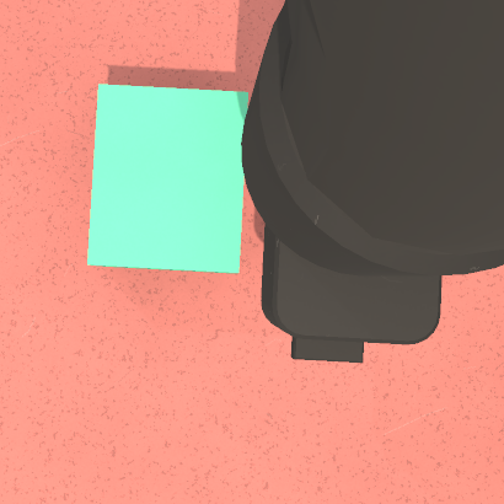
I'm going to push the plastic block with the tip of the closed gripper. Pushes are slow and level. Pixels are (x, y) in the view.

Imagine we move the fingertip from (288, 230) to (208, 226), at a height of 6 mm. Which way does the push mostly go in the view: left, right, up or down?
left

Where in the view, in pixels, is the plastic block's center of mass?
(170, 184)

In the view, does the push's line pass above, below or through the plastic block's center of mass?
Below it

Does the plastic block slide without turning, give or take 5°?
No
